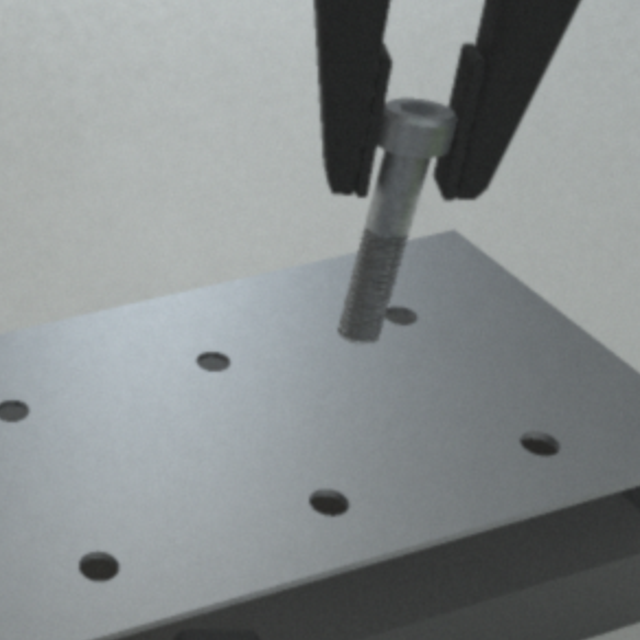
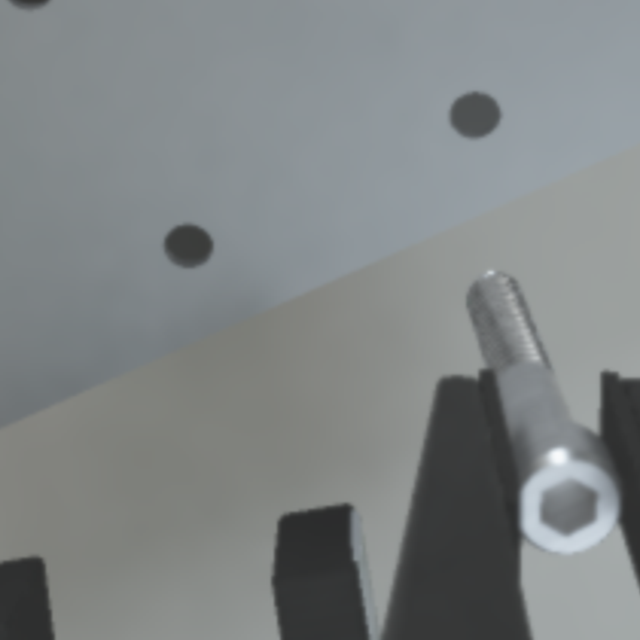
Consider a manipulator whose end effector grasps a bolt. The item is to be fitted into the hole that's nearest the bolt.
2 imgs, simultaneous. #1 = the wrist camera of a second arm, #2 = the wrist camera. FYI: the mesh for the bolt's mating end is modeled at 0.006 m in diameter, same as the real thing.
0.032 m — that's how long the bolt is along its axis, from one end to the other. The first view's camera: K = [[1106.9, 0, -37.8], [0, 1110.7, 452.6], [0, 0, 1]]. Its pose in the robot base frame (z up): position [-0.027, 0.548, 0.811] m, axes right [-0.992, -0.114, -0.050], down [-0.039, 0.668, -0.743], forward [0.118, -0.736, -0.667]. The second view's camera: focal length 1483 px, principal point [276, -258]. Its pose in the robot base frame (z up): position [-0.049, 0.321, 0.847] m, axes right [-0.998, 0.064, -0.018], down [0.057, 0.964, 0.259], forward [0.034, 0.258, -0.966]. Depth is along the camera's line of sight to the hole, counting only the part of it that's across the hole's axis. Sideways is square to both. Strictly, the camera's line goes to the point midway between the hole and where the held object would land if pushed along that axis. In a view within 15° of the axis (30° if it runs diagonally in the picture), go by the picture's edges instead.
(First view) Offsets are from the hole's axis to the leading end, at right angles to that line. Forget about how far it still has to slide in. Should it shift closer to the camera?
No
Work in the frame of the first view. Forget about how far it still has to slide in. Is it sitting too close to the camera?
Yes
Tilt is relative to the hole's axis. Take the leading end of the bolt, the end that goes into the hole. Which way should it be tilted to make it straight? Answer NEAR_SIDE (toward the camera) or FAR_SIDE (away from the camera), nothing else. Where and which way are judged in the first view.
FAR_SIDE
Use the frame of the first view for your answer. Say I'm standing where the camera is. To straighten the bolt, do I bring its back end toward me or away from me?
Toward
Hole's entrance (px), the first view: [329, 502]
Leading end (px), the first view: [357, 334]
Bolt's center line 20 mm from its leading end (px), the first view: [394, 201]
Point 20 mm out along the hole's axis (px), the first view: [351, 407]
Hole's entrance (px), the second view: [475, 115]
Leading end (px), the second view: [493, 297]
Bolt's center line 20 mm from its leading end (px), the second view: [535, 415]
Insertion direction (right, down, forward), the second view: [0.02, -0.26, 0.97]
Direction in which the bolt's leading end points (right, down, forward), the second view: [-0.04, -0.15, 0.99]
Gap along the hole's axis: 0.0343 m
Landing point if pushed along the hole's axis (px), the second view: [459, 125]
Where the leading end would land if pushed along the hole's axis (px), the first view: [317, 507]
